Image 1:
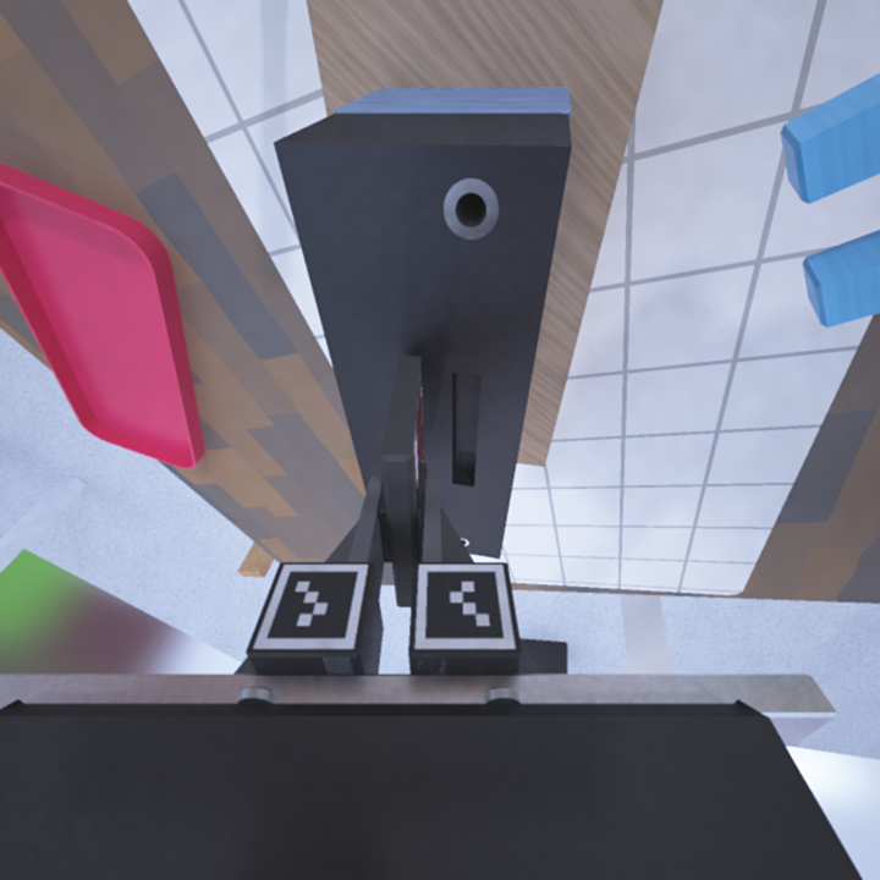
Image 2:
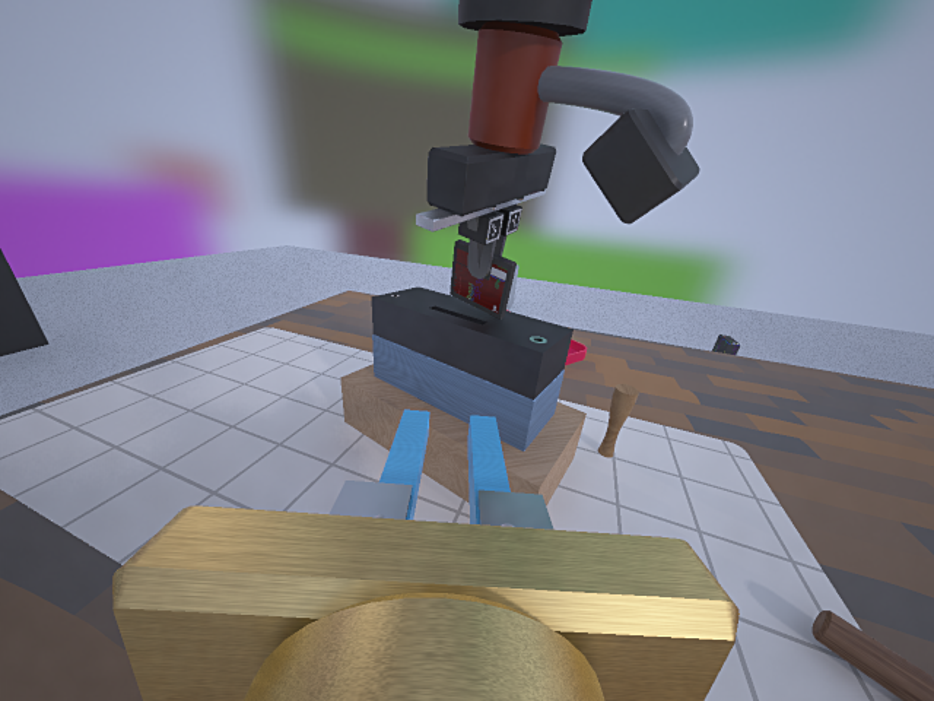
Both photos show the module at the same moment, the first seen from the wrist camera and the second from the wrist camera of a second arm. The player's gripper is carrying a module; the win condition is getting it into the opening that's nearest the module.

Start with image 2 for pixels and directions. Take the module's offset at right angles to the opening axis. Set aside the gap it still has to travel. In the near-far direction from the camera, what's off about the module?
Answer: It's too far from the camera.
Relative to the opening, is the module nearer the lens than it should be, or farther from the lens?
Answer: Farther
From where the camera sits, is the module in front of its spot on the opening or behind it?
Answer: behind
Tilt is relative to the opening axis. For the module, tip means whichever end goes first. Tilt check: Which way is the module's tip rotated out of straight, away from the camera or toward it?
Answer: The tip is rotated 15.4° away from the camera.
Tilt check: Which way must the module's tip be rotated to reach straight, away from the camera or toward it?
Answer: The tip must be rotated 15.4° toward the camera.
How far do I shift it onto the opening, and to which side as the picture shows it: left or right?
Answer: 14.5 mm to the left
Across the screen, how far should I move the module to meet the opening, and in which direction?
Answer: 14.5 mm to the left
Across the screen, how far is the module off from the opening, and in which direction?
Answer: 14.5 mm to the right
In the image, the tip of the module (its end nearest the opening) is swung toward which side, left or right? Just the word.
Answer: left
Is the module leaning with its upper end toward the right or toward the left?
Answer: Its upper end is leaning toward the right.
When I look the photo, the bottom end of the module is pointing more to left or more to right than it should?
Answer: left
